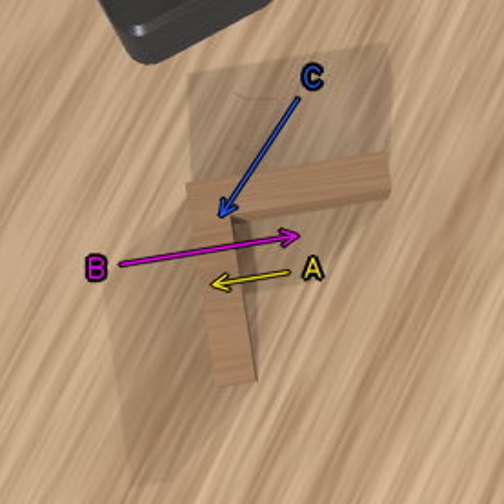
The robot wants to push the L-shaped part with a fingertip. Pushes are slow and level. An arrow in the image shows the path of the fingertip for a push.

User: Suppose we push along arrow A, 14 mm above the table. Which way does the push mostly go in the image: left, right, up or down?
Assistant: left

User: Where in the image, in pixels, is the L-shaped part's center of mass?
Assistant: (260, 240)

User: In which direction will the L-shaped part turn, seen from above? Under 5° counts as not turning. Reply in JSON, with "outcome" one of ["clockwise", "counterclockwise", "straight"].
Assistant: {"outcome": "clockwise"}
